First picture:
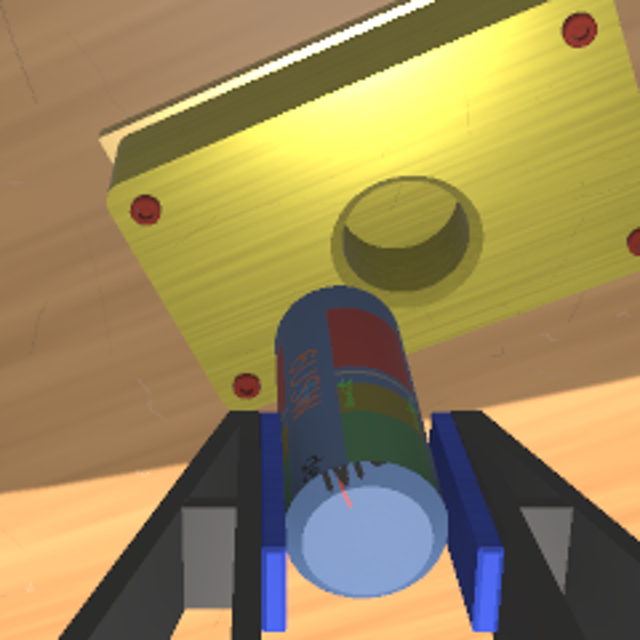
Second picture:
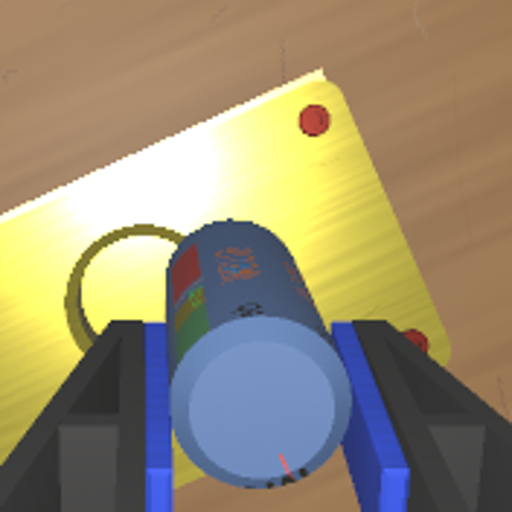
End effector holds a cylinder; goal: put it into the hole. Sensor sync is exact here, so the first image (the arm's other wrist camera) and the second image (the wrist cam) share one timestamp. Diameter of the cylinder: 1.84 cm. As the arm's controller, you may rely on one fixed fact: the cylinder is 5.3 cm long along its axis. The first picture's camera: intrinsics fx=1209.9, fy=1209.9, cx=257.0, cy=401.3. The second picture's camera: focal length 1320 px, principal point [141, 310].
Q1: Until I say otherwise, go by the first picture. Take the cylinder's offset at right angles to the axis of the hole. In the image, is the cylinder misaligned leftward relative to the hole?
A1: Yes

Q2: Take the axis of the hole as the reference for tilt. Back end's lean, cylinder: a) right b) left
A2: a

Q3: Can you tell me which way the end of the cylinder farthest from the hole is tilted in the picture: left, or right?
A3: Right

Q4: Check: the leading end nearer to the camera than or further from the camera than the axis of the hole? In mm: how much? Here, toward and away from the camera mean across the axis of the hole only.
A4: 2.8 mm further

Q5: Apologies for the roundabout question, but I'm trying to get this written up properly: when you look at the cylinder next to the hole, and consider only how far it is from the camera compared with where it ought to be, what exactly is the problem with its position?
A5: It's too far from the camera

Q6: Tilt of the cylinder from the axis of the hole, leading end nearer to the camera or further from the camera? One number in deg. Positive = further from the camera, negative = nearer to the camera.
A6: 9

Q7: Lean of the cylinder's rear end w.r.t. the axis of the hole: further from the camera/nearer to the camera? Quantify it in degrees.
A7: 9 deg nearer
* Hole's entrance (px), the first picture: [406, 244]
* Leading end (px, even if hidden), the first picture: [336, 337]
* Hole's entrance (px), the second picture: [143, 303]
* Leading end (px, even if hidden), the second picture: [230, 281]
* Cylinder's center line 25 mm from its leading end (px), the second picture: [242, 332]
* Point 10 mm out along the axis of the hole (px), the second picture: [143, 310]
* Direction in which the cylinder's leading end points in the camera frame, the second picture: [0.01, -0.26, 0.96]
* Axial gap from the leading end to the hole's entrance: 19.0 mm
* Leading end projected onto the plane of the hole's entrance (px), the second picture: [221, 271]
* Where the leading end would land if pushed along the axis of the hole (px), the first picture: [330, 271]
